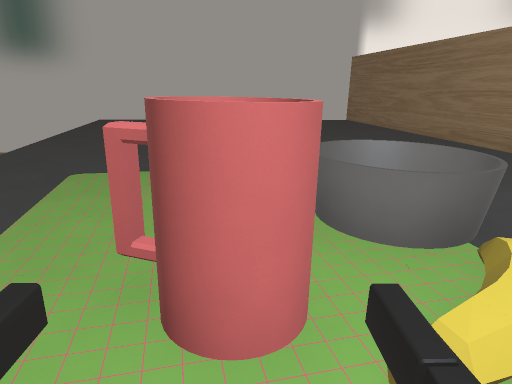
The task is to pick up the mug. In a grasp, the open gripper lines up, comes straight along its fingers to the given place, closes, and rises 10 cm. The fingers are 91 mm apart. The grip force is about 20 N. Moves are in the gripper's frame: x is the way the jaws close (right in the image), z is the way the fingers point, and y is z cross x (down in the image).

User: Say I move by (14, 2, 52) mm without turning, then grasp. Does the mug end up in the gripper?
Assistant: Yes.
